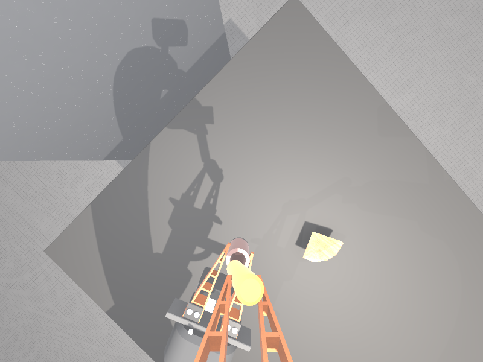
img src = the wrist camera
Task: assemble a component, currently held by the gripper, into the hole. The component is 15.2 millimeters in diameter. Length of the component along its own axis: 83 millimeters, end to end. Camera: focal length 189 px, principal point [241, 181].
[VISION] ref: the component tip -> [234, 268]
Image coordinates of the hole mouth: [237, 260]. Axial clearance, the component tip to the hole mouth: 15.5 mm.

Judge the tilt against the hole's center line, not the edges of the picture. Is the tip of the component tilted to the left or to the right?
The tip is tilted to the left.

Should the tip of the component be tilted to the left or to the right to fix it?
The tip should be tilted to the right.

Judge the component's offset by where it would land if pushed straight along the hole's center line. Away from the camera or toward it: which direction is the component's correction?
Toward the camera.

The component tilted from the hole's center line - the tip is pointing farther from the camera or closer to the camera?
farther

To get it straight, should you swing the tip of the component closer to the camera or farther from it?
closer
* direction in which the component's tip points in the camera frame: [-0.13, 0.30, 0.94]
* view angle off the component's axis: 9°
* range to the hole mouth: 20.8 cm
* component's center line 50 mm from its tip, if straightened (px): [231, 302]
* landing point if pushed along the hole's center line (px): [235, 261]
